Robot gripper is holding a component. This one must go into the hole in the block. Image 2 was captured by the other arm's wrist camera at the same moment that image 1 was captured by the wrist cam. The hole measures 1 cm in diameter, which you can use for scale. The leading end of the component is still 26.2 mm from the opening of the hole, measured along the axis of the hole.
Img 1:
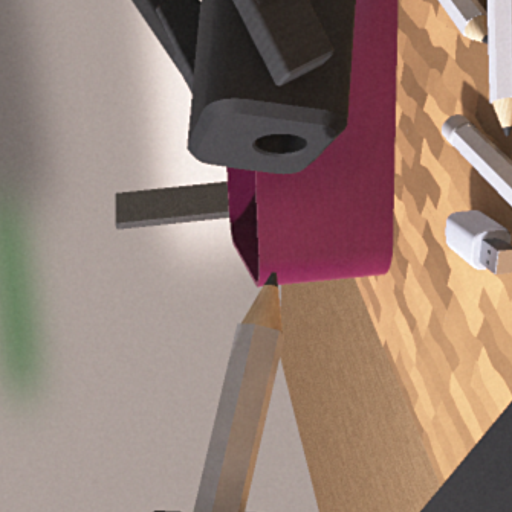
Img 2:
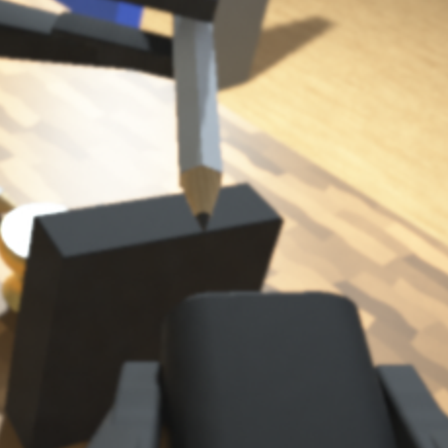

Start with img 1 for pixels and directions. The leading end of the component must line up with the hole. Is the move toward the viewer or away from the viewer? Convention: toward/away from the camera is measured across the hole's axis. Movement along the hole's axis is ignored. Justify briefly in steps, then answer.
Img 1: leading end at [274, 272], hole at [280, 145]
Img 2: leading end at [203, 228], hole at [242, 353]
Let g be the gap along the axis, d the offset away from img 1's camera, and s the offset to the right in img 1
s ≈ 0.7 mm
In img 1 it looks 22.6 mm out along the axis: 0.92 g + 0.4 d = 22.6
In img 2 it looks -3.4 mm across the axis (right is positive): 0.89 d - 0.45 s = -3.4
Solving: g = 26.1 mm, d = -3.5 mm
Answer: Away
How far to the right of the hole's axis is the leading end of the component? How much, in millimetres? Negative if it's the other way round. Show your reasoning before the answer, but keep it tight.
Leading end at [274, 272], hole at [280, 145]
Gap along the axis ≈ 26.2 mm
Pushed straight in, it lands at [284, 138]
Its miss has a component of 3.6 px to the right
Scale that way ≈ 5.34 px/mm
Offset = 3.6 / 5.34 = 0.7 mm
Answer: +0.7
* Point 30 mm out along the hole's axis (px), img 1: [268, 296]
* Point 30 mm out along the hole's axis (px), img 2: [220, 214]
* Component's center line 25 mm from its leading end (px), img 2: [197, 122]
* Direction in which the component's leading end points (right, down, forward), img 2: [0.03, 0.78, -0.63]
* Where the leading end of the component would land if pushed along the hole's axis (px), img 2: [219, 353]
